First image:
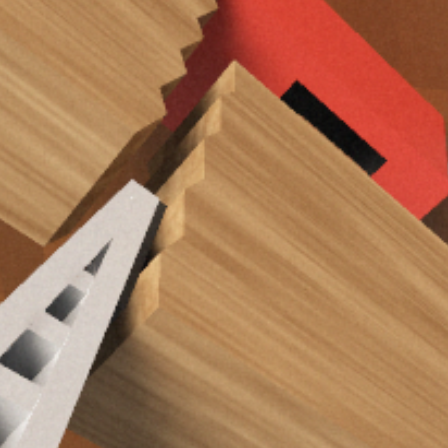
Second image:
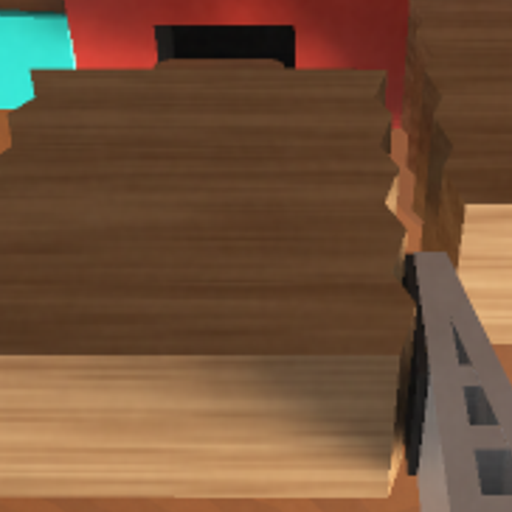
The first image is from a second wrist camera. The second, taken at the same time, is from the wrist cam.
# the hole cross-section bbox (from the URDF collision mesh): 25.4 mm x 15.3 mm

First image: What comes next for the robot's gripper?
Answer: It's lined up and straight, so push it straight in.
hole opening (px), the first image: [320, 145]
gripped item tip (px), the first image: [319, 160]
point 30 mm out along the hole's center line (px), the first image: [308, 220]
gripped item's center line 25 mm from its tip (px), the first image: [309, 224]
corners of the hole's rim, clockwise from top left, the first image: [296, 79], [387, 160], [340, 205], [250, 130]
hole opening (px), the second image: [226, 65]
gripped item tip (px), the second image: [223, 83]
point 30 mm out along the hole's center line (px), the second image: [214, 149]
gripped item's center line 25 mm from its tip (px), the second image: [212, 156]
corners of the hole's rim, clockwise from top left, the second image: [153, 25], [294, 25], [295, 102], [162, 102]
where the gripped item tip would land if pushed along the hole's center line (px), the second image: [225, 66]
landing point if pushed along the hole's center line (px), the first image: [321, 145]
